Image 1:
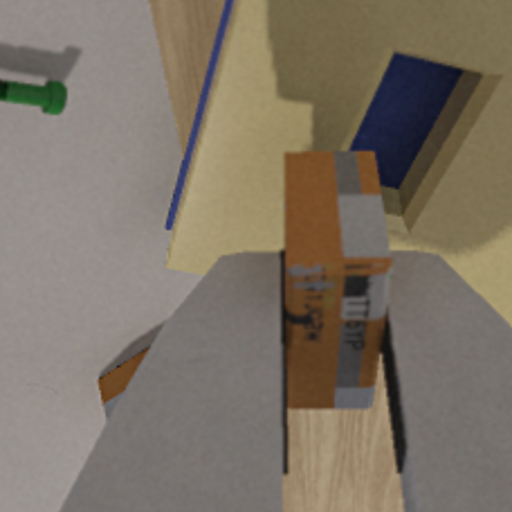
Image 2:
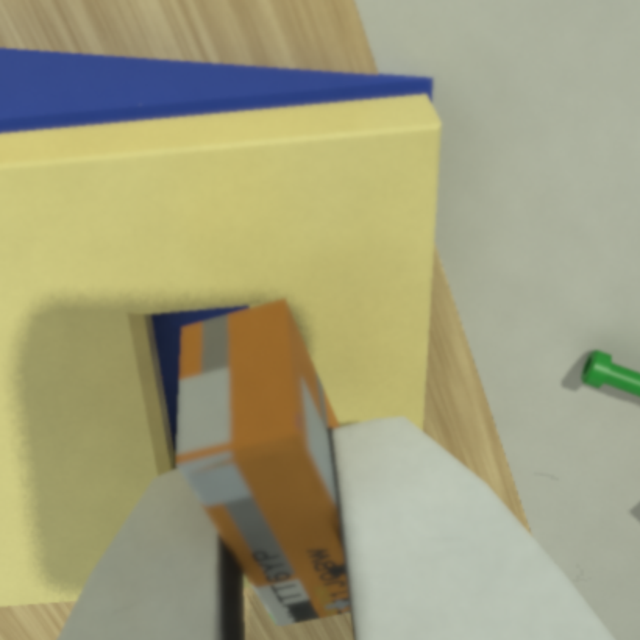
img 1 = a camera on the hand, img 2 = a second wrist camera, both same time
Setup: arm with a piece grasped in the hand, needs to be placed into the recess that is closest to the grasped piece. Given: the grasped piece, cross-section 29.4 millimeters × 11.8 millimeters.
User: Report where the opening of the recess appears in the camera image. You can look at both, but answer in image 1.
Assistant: (399, 150)

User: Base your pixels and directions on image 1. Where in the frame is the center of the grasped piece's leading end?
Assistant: (324, 224)

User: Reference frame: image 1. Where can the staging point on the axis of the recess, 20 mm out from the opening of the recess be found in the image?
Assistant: (414, 261)

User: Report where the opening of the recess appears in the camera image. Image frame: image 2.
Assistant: (208, 409)

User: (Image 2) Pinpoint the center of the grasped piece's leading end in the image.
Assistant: (275, 397)

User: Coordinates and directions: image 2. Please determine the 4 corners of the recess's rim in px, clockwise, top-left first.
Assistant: (143, 322), (250, 313), (264, 483), (172, 491)

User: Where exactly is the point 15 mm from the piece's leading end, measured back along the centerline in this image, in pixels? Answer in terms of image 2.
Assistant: (282, 502)

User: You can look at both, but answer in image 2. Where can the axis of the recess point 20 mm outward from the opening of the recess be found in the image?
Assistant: (211, 533)

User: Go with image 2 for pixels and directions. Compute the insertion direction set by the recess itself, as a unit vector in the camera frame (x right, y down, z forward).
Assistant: [-0.02, -0.58, 0.81]

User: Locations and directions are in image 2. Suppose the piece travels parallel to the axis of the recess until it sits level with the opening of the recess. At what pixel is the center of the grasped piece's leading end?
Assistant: (269, 349)

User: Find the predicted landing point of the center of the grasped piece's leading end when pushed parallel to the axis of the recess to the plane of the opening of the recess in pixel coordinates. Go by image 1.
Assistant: (323, 181)

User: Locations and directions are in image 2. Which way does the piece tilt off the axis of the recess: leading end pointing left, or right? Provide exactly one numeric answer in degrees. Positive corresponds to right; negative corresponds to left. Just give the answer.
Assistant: 1

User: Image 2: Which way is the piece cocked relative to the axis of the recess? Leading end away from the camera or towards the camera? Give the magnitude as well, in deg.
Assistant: 3° towards

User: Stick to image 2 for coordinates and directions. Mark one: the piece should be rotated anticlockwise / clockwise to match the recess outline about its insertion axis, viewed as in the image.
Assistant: clockwise

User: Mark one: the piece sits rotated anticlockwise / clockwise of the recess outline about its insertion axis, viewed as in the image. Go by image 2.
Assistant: anticlockwise

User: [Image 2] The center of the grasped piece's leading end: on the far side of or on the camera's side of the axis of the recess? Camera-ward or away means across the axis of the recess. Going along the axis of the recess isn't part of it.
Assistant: camera's side

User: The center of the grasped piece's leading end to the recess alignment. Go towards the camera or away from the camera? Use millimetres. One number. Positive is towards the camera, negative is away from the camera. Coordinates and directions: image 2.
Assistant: -9.6
